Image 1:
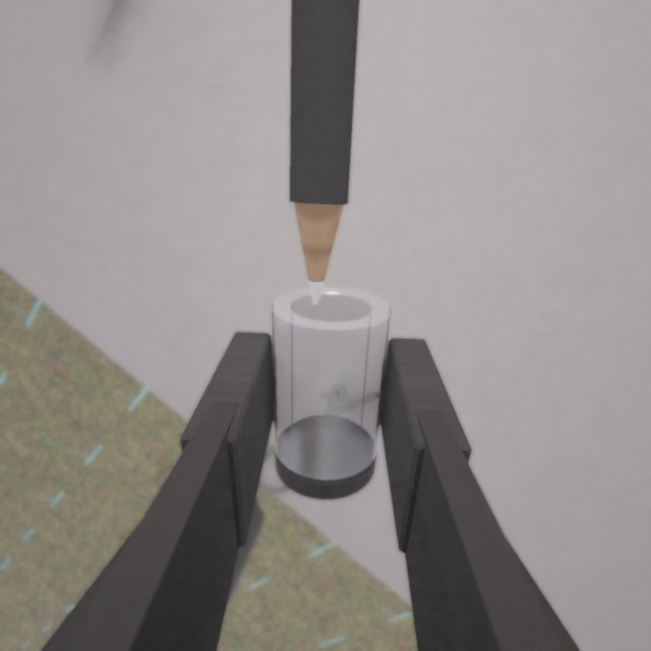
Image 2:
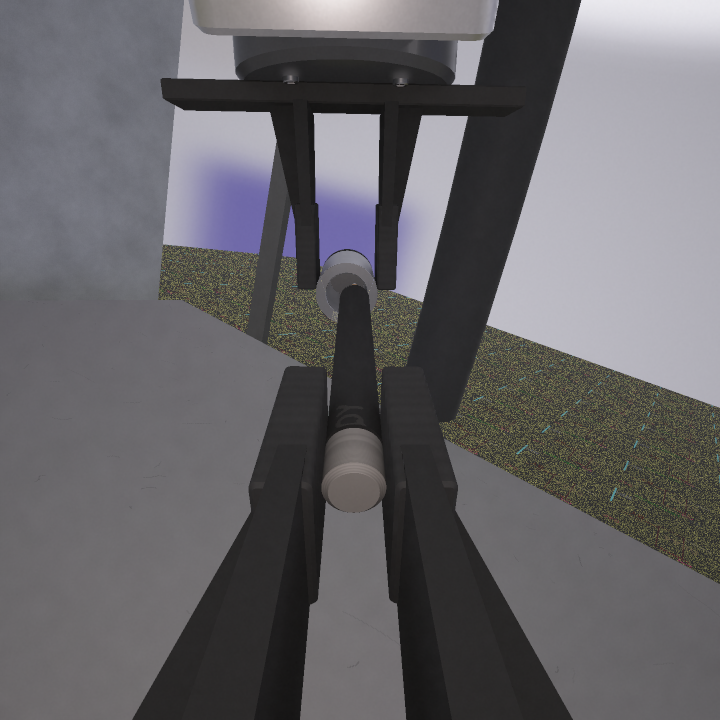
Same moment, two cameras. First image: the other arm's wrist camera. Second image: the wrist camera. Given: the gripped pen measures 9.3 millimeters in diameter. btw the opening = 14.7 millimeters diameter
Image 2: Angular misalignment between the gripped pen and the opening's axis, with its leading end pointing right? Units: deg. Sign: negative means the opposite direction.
0
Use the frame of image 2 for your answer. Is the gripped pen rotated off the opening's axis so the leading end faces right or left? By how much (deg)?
0°
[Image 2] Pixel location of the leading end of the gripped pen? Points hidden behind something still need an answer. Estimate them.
(354, 284)
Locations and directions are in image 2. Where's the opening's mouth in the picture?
(346, 294)
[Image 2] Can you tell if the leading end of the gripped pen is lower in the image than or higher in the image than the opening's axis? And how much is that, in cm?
0.38 cm higher
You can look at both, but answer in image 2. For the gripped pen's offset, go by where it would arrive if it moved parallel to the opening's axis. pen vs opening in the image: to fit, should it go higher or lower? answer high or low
low
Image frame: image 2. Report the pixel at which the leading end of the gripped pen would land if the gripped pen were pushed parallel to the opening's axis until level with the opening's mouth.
(354, 283)
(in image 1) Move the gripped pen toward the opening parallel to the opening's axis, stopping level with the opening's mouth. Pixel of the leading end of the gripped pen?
(315, 312)
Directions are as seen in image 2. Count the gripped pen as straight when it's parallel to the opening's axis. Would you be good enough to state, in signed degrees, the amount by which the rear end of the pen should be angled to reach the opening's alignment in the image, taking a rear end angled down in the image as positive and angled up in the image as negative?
-5°
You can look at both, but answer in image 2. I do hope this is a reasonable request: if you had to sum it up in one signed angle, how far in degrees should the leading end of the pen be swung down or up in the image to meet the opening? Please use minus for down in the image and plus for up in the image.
-5°
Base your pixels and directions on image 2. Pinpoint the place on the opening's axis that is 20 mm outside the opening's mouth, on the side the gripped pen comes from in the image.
(346, 308)
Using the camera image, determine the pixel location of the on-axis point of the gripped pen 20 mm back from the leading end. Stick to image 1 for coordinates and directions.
(319, 180)
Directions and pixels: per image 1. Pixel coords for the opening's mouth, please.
(331, 305)
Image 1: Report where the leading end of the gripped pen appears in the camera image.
(315, 304)
